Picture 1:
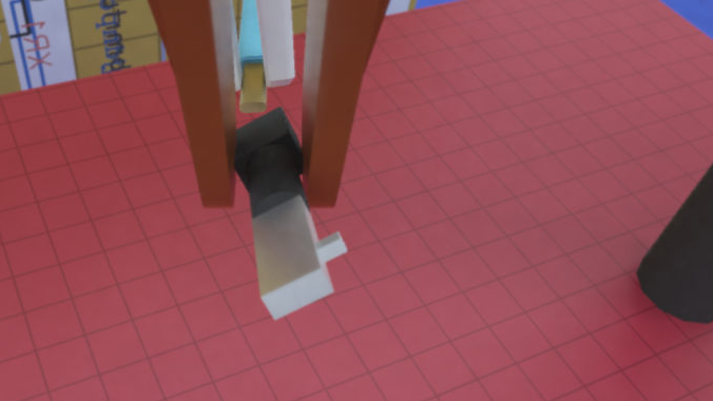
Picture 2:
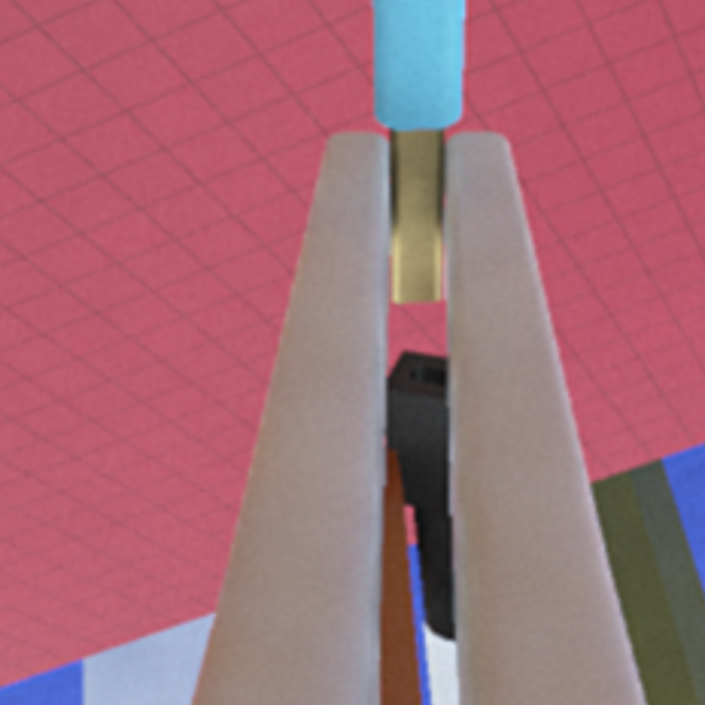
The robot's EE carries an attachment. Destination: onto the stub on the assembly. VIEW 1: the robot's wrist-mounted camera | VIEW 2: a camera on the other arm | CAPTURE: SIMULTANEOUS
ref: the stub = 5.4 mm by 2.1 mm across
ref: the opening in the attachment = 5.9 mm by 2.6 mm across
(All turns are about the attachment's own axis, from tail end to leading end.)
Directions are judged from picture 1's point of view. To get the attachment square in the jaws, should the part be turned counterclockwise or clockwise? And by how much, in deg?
clockwise, 27.4 deg

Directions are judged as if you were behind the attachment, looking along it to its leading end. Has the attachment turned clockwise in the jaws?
no

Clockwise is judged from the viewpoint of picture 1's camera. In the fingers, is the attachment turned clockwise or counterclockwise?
counterclockwise

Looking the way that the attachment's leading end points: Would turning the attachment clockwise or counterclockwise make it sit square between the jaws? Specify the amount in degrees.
clockwise, 27.4 deg
